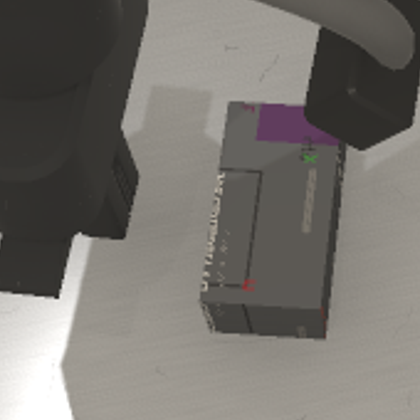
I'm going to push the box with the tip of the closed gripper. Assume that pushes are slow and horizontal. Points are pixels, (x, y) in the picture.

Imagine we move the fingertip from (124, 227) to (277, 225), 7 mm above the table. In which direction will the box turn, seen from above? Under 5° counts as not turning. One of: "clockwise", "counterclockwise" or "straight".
straight
